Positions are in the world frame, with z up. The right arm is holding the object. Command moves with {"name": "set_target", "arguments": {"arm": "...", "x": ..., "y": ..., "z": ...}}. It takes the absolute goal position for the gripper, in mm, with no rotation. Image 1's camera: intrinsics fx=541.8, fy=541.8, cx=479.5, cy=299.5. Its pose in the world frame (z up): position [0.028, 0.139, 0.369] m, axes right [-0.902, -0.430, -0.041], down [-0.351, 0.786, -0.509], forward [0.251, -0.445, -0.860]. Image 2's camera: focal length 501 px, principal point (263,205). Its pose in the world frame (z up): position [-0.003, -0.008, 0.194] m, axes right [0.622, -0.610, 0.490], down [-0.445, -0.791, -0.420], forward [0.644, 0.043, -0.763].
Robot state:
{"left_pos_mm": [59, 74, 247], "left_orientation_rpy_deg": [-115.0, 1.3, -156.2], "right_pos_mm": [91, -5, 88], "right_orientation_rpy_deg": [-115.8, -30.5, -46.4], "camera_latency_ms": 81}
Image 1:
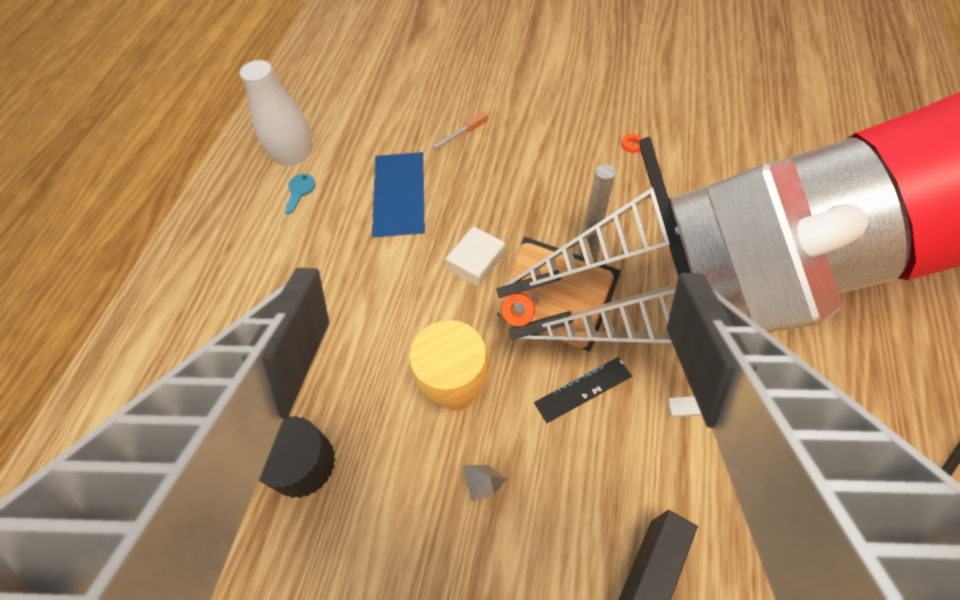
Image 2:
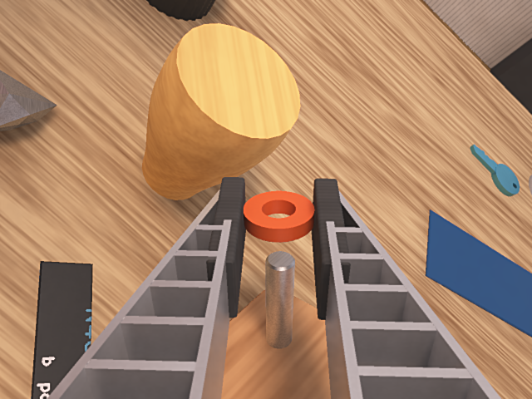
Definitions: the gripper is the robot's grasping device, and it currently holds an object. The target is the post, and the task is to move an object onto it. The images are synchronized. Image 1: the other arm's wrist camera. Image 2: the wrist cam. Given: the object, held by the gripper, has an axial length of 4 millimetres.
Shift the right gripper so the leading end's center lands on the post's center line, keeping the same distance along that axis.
{"name": "set_target", "arguments": {"arm": "right", "x": 94, "y": -4, "z": 87}}
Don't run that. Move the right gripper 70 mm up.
{"name": "set_target", "arguments": {"arm": "right", "x": 91, "y": -5, "z": 158}}
